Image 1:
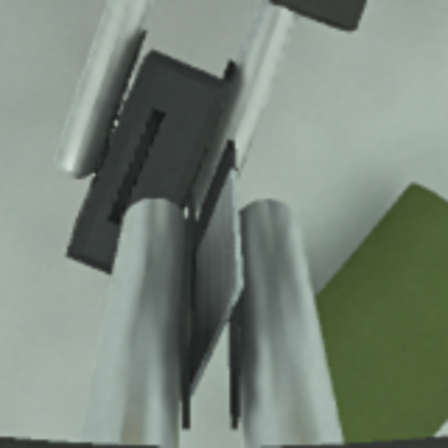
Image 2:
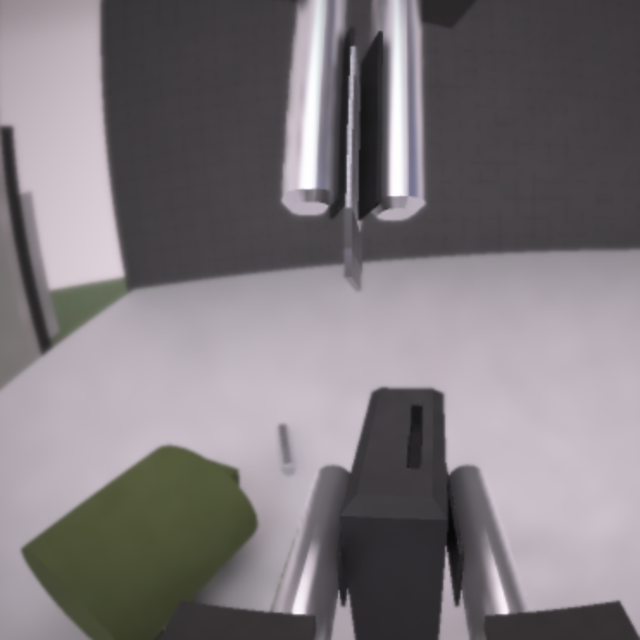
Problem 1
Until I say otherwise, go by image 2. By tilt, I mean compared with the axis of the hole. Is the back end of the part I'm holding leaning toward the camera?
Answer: No.

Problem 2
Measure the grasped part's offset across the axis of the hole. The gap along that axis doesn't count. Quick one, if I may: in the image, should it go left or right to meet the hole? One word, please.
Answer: right
